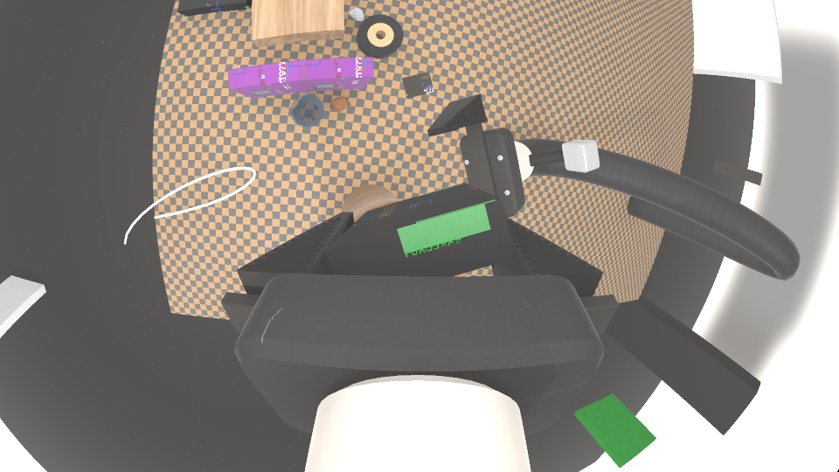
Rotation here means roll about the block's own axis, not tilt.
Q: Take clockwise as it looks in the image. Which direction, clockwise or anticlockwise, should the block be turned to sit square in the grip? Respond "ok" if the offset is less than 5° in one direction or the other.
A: clockwise
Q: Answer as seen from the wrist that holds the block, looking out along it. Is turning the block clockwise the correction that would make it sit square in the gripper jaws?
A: yes
